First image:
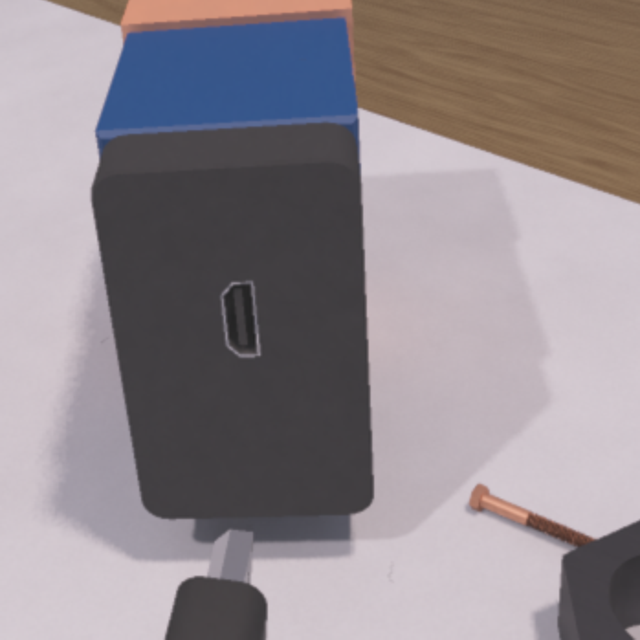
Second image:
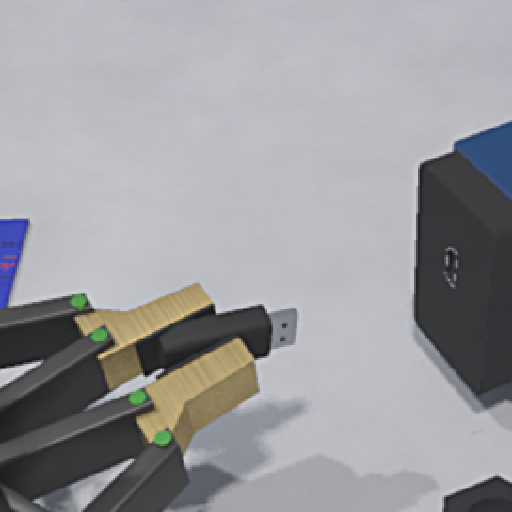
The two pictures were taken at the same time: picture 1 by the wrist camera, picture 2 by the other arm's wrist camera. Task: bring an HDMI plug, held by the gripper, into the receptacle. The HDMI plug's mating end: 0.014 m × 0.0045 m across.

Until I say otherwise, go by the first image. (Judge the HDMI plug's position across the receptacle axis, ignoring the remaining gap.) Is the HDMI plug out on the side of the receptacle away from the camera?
No
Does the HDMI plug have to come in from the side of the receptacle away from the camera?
No
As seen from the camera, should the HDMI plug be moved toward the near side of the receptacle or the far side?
far
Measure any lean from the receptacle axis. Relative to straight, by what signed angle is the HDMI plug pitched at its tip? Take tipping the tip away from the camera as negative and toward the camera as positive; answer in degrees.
-5°
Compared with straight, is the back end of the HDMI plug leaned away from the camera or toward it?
Toward the camera
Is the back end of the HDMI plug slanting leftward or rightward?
It slants leftward.
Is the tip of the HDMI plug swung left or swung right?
It's swung right.
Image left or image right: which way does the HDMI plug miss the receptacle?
Image right
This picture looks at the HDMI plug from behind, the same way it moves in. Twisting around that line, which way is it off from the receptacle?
Clockwise.
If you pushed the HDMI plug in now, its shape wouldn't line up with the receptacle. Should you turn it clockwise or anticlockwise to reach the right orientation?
Turn it anticlockwise.
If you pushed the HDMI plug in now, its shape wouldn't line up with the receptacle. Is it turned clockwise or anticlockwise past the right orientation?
It's turned clockwise past it.
